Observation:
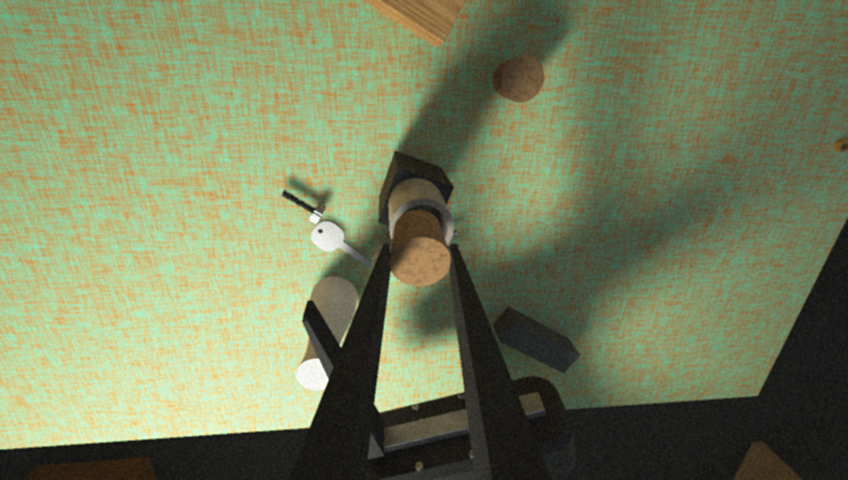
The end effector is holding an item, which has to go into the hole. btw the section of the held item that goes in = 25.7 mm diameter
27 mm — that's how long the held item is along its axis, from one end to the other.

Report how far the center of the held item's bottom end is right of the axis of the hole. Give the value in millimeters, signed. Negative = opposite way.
-2.6
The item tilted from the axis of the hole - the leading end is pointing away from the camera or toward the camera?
Toward
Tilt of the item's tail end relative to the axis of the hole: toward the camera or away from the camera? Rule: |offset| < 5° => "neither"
Away
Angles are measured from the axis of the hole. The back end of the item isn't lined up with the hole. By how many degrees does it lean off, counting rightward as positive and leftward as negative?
-4.1°
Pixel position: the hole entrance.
[422, 229]
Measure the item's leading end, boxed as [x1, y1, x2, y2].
[393, 210, 440, 249]
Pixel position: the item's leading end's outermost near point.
[411, 210]
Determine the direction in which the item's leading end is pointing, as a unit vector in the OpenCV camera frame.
[-0.07, -0.56, 0.82]
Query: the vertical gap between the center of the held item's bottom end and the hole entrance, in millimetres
2.4 mm
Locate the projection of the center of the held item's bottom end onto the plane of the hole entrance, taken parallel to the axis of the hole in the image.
[416, 228]
